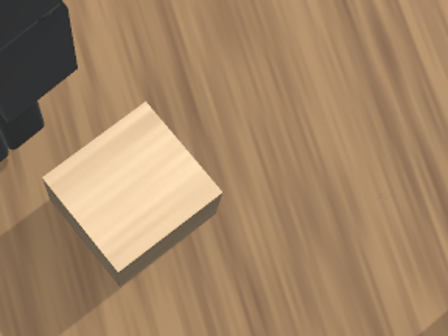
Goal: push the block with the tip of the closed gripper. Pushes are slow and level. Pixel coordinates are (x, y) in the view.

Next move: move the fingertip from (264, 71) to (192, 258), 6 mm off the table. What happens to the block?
It slides, and turns clockwise by about 40° (seen from above).
